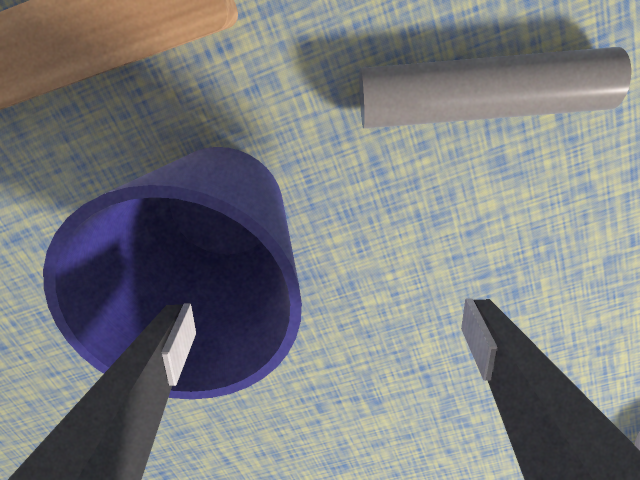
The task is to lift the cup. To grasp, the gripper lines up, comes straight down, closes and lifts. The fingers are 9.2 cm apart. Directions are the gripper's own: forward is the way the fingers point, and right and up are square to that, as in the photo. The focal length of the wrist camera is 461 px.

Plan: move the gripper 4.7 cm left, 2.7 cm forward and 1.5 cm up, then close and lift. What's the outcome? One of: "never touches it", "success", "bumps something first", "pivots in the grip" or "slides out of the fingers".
success

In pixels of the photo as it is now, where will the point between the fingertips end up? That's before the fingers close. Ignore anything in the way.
(203, 243)

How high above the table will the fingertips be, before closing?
3.9 cm
